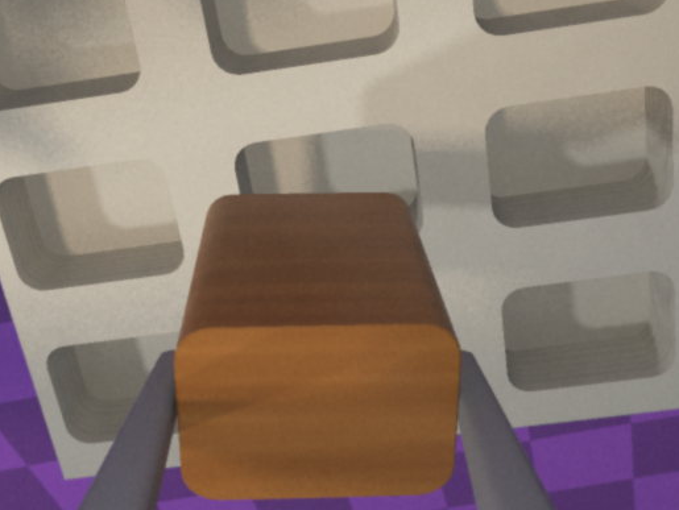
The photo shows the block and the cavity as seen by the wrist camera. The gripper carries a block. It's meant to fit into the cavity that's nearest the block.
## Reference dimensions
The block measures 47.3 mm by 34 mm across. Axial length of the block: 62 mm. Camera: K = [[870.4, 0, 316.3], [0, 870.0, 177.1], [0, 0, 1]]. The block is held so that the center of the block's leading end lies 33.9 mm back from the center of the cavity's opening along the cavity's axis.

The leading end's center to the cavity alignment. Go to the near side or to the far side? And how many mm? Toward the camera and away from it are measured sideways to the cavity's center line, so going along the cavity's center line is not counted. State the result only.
Near side, 3.1 mm
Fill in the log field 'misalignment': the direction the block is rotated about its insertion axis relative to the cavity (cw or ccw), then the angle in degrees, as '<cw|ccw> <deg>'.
cw 9
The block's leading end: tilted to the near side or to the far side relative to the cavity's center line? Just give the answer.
Far side
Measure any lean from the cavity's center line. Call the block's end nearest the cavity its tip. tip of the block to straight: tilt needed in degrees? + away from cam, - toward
-2°
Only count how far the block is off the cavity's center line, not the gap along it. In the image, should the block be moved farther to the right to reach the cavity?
Yes
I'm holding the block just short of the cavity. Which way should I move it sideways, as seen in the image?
Right.
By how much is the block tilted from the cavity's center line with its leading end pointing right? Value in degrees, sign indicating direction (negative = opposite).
-3
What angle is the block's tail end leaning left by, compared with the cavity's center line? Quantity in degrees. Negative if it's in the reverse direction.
-3
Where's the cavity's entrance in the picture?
(329, 193)
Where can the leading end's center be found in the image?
(309, 260)
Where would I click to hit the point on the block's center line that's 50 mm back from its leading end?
(316, 377)
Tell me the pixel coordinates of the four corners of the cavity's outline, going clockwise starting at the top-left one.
(229, 145), (411, 119), (426, 240), (253, 263)
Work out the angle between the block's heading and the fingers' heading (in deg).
4°
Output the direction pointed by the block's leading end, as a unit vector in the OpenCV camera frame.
[-0.03, -0.33, 0.94]
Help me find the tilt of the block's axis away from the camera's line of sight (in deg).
25°
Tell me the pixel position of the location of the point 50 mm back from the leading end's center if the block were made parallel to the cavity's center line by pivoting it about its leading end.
(300, 384)
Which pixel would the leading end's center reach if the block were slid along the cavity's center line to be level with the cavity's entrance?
(312, 203)
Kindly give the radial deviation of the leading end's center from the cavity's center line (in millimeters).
5.5 mm
